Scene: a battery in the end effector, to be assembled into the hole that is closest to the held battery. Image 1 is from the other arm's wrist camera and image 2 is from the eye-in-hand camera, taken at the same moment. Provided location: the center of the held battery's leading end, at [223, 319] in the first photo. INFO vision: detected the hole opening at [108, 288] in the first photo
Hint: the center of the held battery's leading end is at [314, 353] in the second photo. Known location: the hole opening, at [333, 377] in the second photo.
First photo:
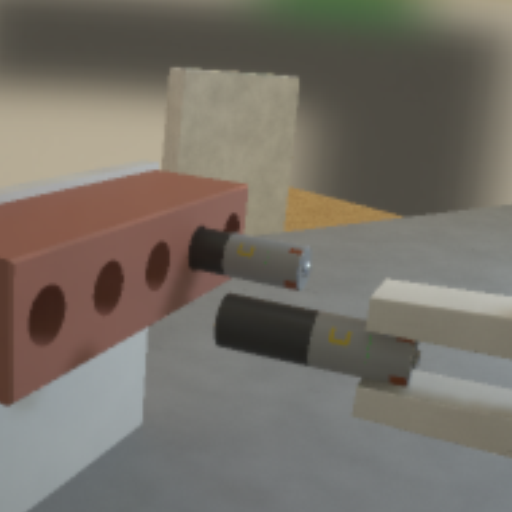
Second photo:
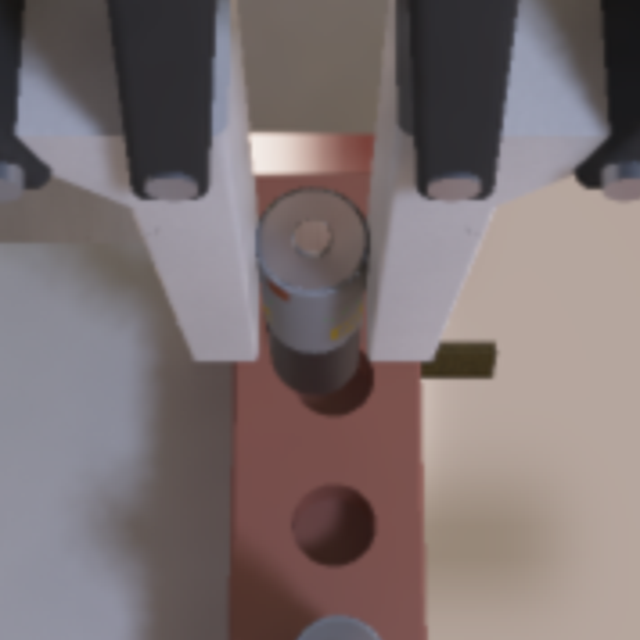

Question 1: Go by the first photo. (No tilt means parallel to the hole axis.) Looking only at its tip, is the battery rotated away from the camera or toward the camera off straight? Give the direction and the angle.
Toward the camera, 3°
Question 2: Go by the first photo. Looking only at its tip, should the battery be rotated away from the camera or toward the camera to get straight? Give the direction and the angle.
Away from the camera, 3°
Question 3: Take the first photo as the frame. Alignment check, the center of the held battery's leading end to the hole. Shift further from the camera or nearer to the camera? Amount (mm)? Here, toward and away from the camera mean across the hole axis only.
6.9 mm nearer
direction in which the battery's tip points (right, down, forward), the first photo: [-0.93, -0.17, 0.32]
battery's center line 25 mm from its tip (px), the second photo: [313, 304]
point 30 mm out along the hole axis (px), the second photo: [336, 320]
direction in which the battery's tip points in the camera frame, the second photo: [0.01, 0.20, 0.98]
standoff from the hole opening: 31.1 mm
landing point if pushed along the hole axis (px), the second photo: [314, 408]
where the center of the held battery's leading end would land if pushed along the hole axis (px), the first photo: [119, 295]
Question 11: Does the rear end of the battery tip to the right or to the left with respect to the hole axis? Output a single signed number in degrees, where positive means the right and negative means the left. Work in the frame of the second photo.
0
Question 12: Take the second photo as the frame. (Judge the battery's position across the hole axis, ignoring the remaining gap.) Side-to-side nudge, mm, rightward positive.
3.3 mm
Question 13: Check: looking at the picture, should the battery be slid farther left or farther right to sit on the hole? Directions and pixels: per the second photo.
Farther right
